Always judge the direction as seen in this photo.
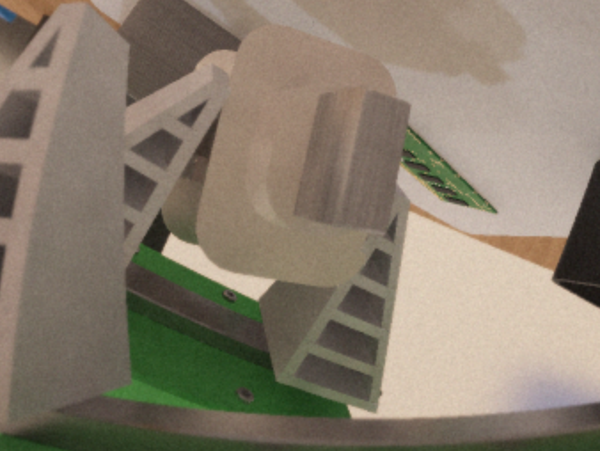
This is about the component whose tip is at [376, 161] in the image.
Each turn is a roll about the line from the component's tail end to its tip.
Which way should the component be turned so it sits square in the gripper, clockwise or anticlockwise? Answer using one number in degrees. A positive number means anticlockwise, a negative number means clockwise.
-15
